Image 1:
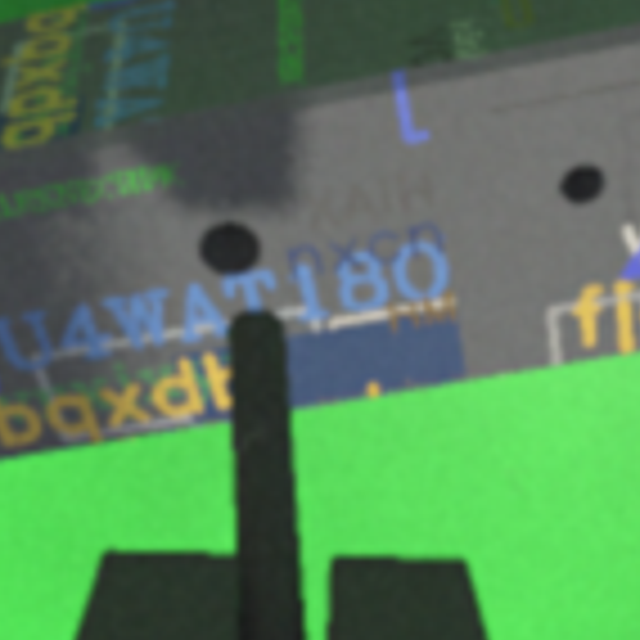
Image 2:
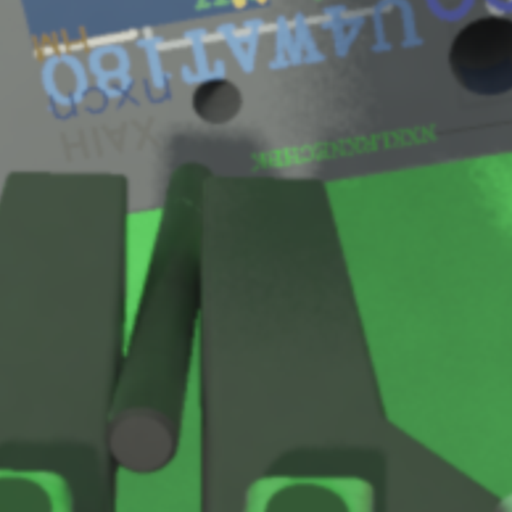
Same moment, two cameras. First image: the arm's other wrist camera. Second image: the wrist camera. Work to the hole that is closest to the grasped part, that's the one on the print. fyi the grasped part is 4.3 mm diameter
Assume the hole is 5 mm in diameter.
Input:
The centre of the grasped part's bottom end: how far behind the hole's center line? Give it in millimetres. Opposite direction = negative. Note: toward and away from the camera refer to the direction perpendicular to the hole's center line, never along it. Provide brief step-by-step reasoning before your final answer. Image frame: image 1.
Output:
Image 1: tip at (256, 326), hole at (230, 249)
Image 2: tip at (192, 183), hole at (217, 101)
Let g be the gap along the axis, d the offset away from image 1's camera, and s the offset to the right in image 1
s ≈ 2.0 mm
In image 1 it looks 5.3 mm out along the axis: 0.54 g + 0.84 d - 0.01 s = 5.3
In image 2 it looks 7.5 mm out along the axis: 0.4 g - 0.91 d - 0.04 s = 7.5
Solving: g = 13.5 mm, d = -2.4 mm
Answer: -2.4
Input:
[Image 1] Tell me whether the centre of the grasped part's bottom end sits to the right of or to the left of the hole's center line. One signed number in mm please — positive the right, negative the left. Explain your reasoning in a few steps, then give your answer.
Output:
Tip at (256, 326), hole at (230, 249)
Gap along the axis ≈ 13.6 mm
Pushed straight in, it lands at (256, 224)
Its miss has a component of 26.2 px to the right
Scale that way ≈ 12.8 px/mm
Offset = 26.2 / 12.8 = 2.0 mm
Answer: 2.0
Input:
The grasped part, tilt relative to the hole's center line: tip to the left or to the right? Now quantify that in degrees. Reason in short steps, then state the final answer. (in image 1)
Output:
Tip at (256, 326)
20 mm back along its center line: (268, 548)
If it were straight, that would be at (254, 510)
The difference has a component of 14.9 px to the right
At about 15.64 px/mm, that's 14.9 / 15.64 = 1.0 mm
Its back end leans asin(1.0 / 20) = 3° that way, so its tip points to the left
Answer: 3 degrees left
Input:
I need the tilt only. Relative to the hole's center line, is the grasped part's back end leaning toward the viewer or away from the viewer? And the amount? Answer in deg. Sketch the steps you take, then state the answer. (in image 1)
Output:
Tip at (256, 326)
20 mm back along its center line: (268, 548)
If it were straight, that would be at (254, 510)
The difference has a component of 41.0 px away from the viewer
At about 11.63 px/mm, that's 41.0 / 11.63 = 3.5 mm
Its back end leans asin(3.5 / 20) = 10° that way, so its tip points toward the viewer
Answer: 10 degrees away
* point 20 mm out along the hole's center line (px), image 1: (225, 406)
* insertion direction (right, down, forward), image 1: [-0.01, -0.71, 0.70]
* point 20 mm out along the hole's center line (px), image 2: (216, 194)
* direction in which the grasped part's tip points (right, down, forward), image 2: [0.07, -0.32, 0.94]
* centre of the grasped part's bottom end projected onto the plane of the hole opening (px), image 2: (195, 121)
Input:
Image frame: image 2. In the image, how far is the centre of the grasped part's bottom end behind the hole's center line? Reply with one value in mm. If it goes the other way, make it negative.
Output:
2.3
